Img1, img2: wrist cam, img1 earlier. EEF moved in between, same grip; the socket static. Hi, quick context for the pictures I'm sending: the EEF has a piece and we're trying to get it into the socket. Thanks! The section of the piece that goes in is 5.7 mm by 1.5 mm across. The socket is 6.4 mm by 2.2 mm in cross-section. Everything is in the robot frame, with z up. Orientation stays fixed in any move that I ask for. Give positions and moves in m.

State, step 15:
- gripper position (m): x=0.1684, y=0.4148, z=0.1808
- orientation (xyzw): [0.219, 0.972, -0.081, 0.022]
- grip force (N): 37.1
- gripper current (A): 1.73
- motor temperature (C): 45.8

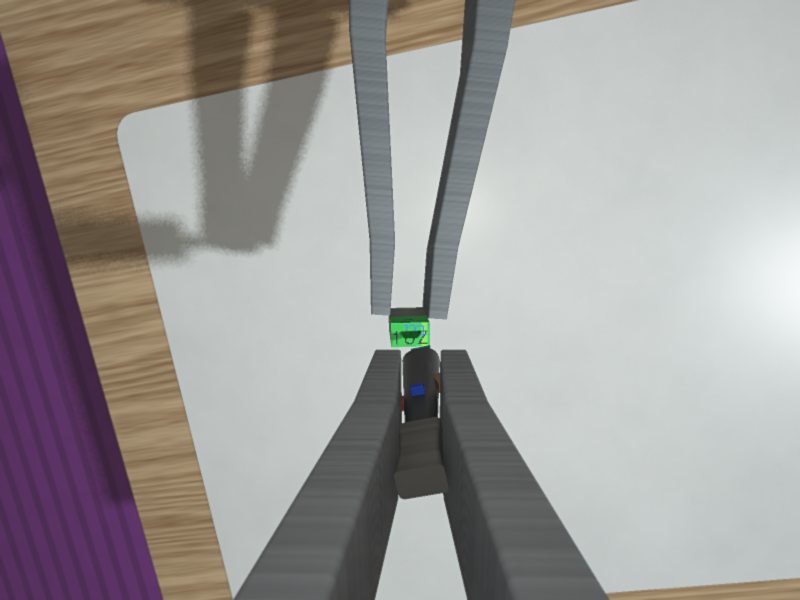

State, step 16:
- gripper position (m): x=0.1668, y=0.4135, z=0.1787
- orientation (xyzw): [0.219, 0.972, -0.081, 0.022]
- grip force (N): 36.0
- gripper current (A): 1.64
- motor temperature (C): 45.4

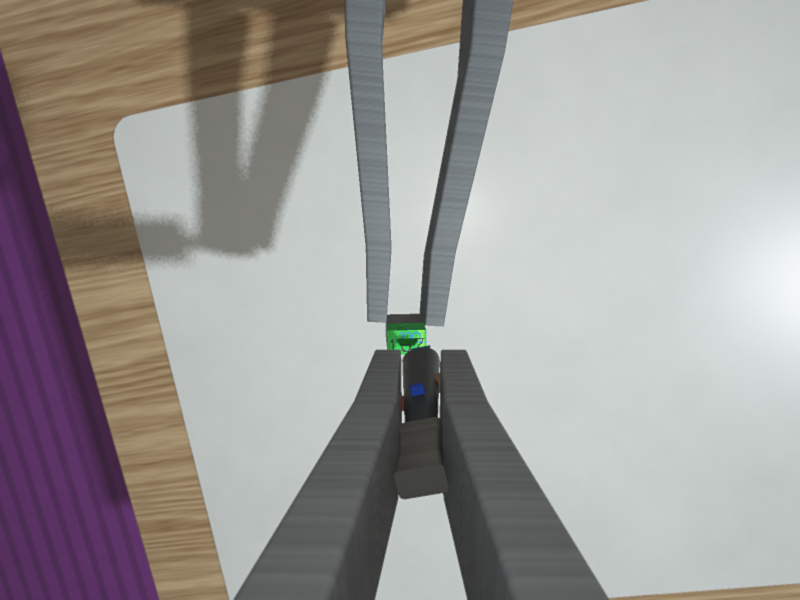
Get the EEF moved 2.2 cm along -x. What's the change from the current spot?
x=-0.0220, y=0.0000, z=0.0000
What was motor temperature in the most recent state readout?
45.4 C
